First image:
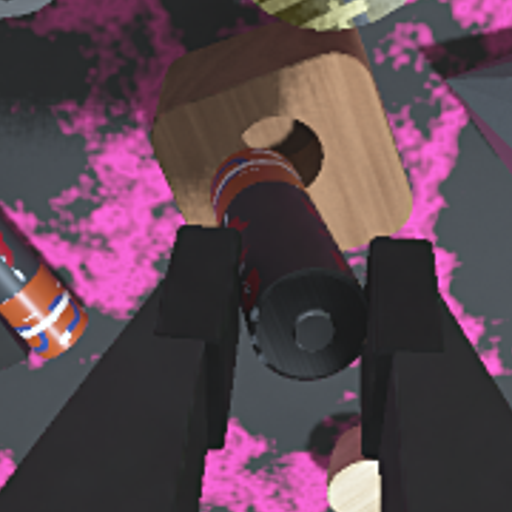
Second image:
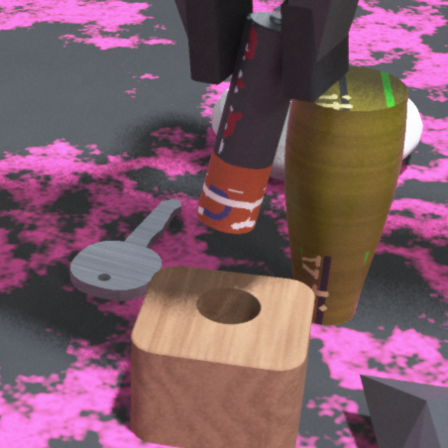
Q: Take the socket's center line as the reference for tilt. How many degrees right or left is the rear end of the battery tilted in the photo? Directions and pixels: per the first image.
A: 8° right.
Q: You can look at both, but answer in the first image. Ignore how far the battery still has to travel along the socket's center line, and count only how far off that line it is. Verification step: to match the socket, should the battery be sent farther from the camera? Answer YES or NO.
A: YES
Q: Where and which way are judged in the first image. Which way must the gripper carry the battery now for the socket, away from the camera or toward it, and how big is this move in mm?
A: Away from the camera, 4.2 mm.
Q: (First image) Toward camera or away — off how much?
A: 4.2 mm toward the camera.
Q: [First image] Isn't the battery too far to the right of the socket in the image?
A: No
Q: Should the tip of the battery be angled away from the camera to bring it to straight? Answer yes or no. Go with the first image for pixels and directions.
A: no
